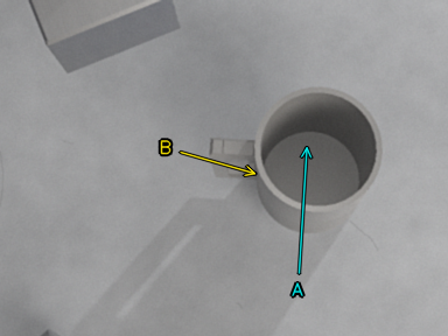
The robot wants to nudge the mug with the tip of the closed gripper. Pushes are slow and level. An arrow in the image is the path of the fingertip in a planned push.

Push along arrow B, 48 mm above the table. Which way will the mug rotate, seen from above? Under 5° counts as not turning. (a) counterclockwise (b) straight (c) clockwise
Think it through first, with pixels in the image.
The push goes from (180, 152) to (254, 173).
In the image, it goes mostly right.
The center of mass is at (303, 167).
The push's line passes below the center of mass.
Pushing right, below the center of mass, turns it counterclockwise.
Answer: a
